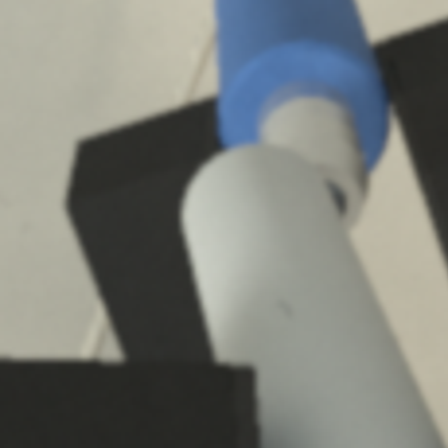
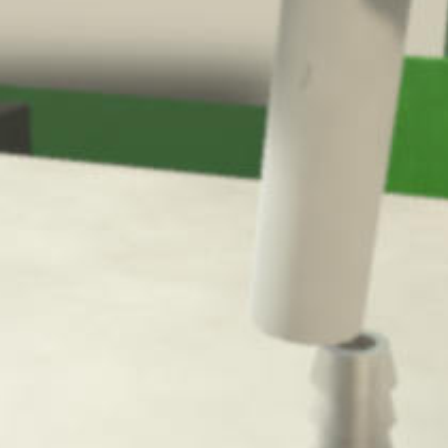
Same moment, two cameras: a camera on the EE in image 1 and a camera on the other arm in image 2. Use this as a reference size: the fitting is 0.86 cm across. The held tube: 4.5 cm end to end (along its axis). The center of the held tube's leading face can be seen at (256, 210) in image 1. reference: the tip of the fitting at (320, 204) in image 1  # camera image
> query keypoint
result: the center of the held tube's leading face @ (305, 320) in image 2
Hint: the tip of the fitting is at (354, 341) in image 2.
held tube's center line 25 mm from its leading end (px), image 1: (317, 385)
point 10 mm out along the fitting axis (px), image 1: (330, 263)
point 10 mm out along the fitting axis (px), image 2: (356, 243)
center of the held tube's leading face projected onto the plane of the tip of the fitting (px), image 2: (305, 334)
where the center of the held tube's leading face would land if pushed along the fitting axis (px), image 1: (255, 202)
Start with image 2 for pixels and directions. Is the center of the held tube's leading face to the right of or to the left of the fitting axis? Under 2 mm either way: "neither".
left
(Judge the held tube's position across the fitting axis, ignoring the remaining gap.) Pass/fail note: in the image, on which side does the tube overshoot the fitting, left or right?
Left
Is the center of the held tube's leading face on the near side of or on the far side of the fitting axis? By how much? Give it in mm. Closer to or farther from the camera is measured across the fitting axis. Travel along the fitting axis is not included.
far side, 1.4 mm
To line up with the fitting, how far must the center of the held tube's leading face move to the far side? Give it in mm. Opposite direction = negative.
-1.4
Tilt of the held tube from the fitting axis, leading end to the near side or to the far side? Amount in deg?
far side, 2°
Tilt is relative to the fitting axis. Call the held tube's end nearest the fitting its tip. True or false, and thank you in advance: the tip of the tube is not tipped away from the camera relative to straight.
False
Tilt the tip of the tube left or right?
Right
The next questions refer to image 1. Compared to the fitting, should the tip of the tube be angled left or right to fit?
Right.
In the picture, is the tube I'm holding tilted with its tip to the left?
Yes
